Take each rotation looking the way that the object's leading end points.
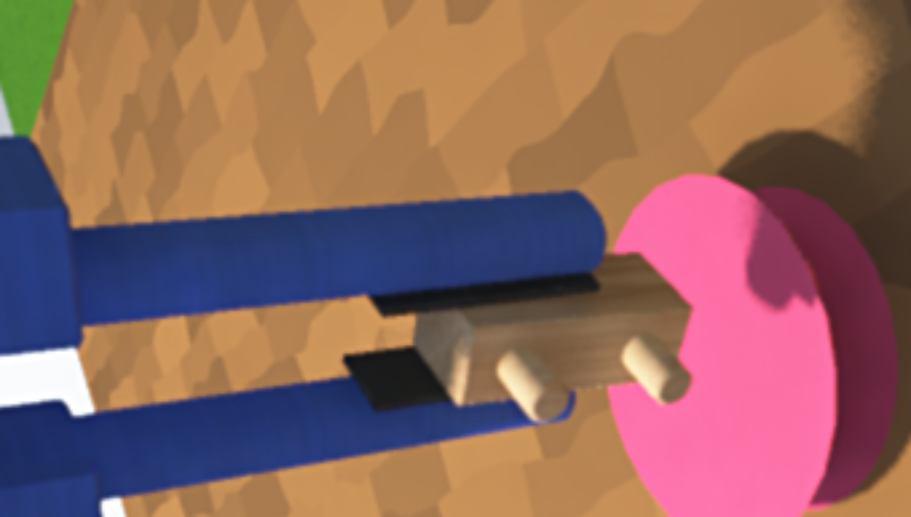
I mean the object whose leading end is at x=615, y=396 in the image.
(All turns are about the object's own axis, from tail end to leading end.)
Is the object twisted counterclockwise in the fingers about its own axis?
Yes
